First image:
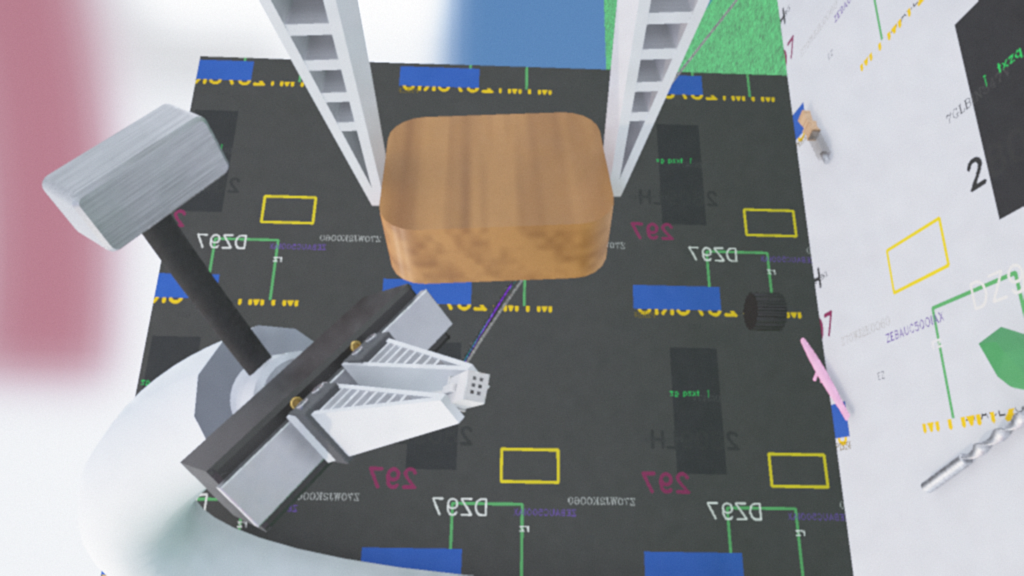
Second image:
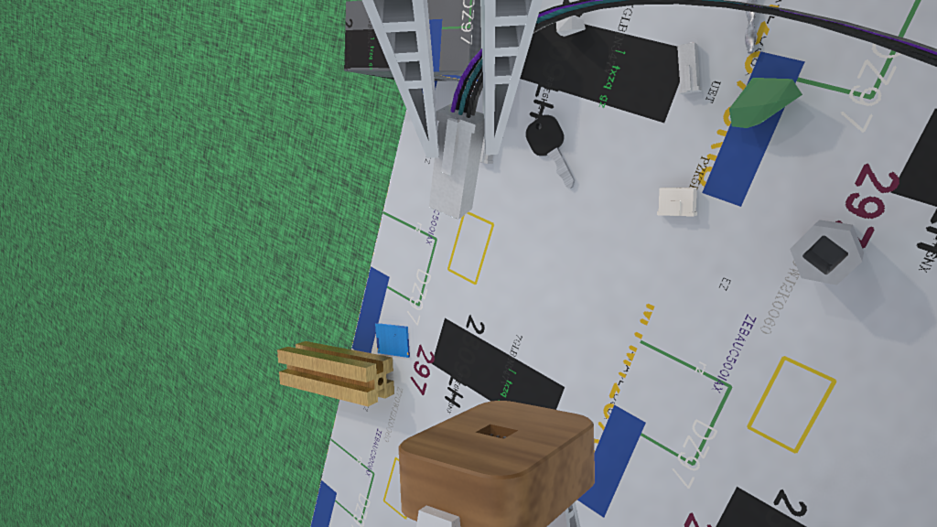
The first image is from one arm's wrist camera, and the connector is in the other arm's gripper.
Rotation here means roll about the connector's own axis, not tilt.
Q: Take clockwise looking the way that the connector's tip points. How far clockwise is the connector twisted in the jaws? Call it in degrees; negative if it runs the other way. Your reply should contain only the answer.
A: +32
